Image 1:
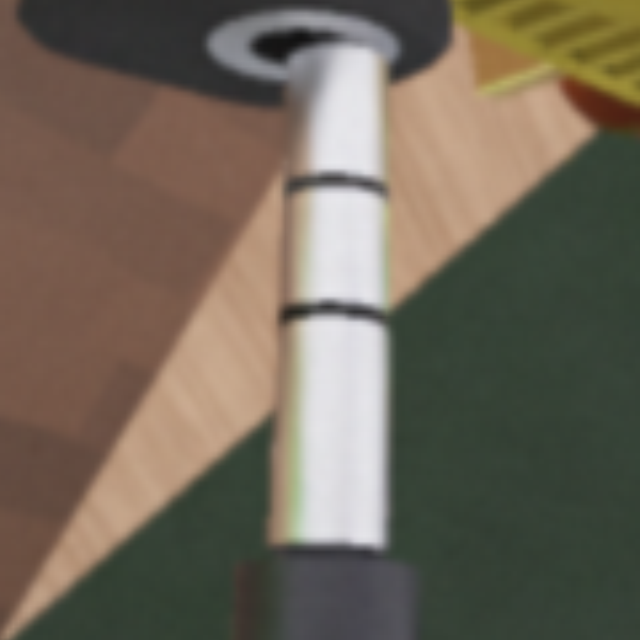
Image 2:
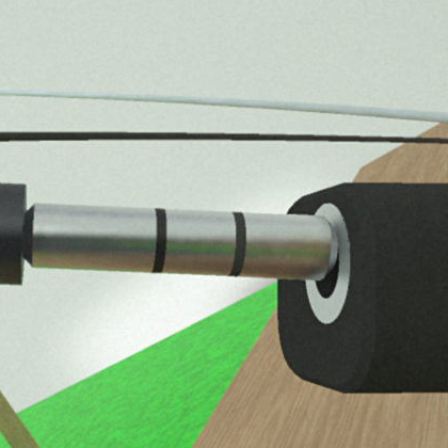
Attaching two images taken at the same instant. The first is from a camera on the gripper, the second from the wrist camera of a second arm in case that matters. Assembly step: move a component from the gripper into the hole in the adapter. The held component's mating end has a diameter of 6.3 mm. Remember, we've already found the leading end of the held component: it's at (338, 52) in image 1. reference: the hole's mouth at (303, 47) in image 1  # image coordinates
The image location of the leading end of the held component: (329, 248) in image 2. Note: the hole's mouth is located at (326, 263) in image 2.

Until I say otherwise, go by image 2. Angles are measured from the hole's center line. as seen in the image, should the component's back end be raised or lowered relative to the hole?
it should be lowered.
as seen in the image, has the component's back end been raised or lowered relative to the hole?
it's been raised.
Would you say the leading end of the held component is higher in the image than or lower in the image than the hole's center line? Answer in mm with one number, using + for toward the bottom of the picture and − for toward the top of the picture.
-1.5
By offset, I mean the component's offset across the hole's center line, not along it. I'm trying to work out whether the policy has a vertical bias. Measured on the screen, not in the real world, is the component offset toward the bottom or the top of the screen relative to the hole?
Top
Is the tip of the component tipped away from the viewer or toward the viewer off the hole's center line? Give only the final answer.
Toward
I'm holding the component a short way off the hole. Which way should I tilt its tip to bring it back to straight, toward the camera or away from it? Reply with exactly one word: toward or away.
away
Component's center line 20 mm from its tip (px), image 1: (332, 376)
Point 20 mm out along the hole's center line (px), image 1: (294, 375)
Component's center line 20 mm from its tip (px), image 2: (126, 239)
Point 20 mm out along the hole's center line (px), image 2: (127, 263)
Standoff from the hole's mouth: 0.3 mm
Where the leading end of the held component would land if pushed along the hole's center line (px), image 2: (332, 248)
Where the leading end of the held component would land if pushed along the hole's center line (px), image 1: (338, 48)
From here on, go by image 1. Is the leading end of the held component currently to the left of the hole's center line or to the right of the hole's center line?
Right
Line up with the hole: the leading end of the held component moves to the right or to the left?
Left
